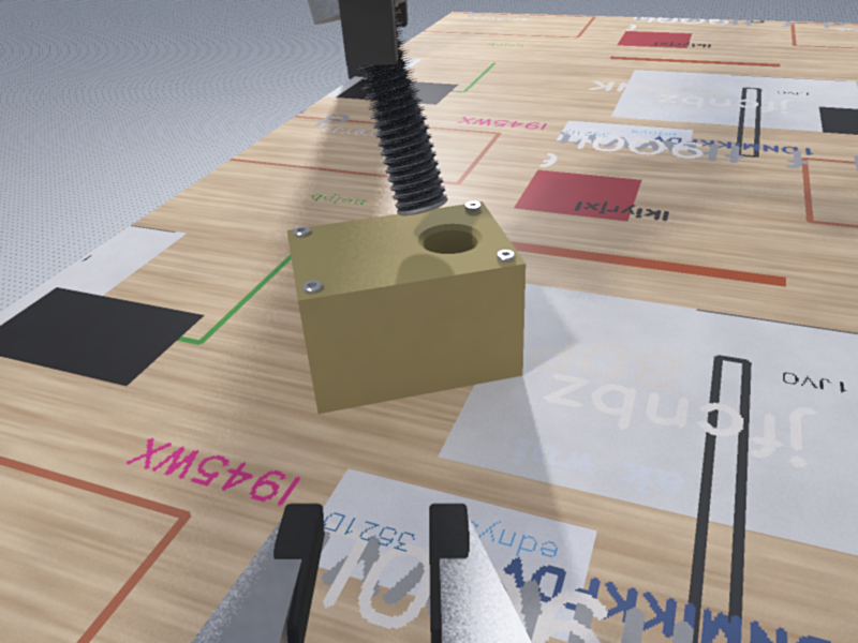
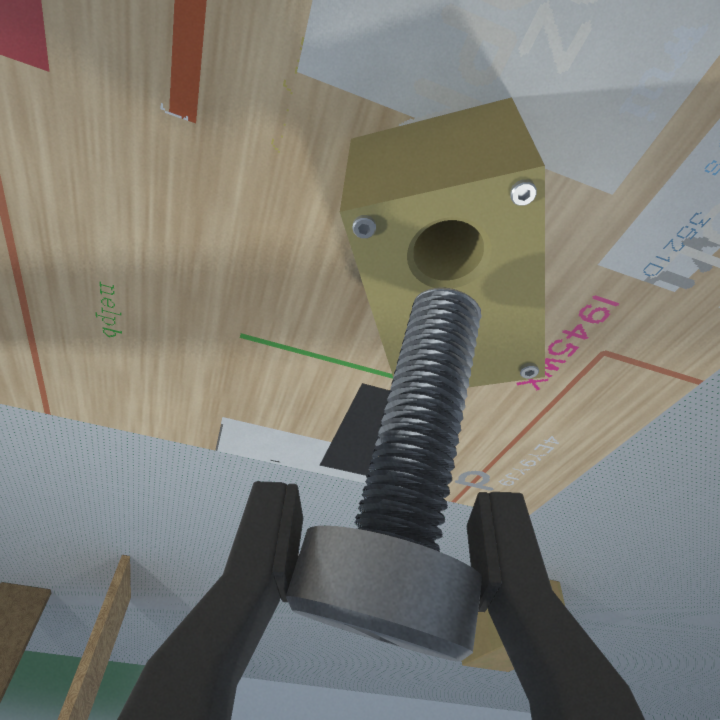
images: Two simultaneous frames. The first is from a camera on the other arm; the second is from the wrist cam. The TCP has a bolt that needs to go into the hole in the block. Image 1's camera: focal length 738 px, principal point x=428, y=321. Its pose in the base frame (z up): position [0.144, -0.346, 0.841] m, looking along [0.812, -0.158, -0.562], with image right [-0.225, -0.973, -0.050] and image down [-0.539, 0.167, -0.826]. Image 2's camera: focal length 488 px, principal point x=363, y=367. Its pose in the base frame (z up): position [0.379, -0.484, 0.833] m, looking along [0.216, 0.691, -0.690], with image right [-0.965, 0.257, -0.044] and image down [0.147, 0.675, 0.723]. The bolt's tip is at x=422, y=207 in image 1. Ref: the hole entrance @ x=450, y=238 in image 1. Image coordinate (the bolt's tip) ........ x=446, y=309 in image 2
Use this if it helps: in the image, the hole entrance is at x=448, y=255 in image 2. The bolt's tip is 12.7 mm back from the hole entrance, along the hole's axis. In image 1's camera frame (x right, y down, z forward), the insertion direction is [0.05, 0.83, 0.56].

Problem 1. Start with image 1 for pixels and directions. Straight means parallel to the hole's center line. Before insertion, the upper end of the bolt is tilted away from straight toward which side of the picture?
Left
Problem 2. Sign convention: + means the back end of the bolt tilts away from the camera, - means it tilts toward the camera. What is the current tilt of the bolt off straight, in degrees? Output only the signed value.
+13
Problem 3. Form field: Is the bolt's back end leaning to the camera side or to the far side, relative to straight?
The back end leans 13° to the far side.
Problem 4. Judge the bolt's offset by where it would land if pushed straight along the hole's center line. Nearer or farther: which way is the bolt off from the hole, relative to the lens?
Farther
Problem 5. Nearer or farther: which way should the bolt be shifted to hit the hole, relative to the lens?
Nearer
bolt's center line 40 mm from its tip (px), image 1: x=393, y=96
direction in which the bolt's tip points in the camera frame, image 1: [0.25, 0.90, 0.35]
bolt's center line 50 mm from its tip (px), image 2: x=409, y=475
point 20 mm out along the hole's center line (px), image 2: x=454, y=299
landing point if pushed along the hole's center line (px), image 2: x=443, y=282
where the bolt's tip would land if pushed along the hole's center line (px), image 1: x=424, y=238
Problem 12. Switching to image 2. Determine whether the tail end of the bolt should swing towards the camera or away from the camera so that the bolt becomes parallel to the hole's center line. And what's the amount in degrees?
towards, 10 degrees
